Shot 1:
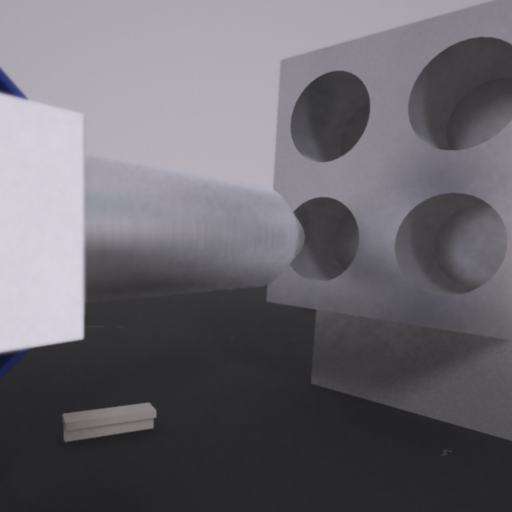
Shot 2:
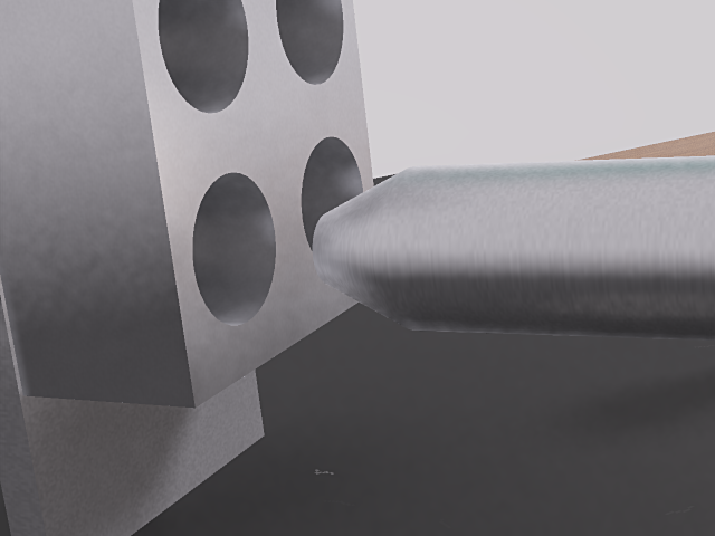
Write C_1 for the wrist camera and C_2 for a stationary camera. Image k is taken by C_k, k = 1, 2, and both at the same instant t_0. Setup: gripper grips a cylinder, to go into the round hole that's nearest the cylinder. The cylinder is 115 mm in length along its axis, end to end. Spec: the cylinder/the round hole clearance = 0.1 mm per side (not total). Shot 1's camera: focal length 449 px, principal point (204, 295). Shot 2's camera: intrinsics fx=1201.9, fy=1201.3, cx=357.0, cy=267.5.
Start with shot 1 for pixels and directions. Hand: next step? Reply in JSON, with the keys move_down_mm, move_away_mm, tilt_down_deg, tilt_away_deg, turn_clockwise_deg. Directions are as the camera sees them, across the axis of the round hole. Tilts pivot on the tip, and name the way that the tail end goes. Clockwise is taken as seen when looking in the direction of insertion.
{"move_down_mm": 0.1, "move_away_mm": -0.1, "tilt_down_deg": 0, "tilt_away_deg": 0, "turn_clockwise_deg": 0}
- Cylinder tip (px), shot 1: (286, 238)
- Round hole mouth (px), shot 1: (318, 239)
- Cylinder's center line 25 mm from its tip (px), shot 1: (234, 236)
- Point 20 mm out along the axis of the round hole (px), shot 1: (286, 238)
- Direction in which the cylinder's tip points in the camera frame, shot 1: [0.69, -0.07, 0.72]
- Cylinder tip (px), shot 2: (330, 248)
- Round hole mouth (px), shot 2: (236, 249)
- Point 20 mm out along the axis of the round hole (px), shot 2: (330, 248)
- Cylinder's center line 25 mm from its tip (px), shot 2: (459, 248)
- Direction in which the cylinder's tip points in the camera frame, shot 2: [-0.89, -0.01, 0.46]
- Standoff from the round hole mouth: 20.0 mm
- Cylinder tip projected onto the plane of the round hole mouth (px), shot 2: (236, 248)
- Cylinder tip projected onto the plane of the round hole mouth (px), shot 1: (318, 239)
